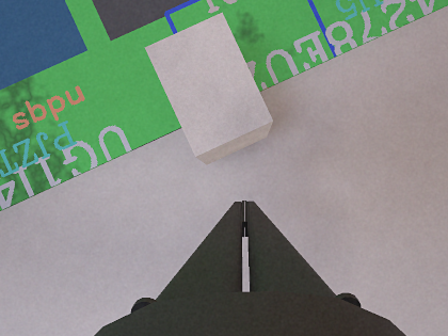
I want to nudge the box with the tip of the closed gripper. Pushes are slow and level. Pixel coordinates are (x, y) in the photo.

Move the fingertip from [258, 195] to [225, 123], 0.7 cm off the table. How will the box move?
It slides along with almost no turn.
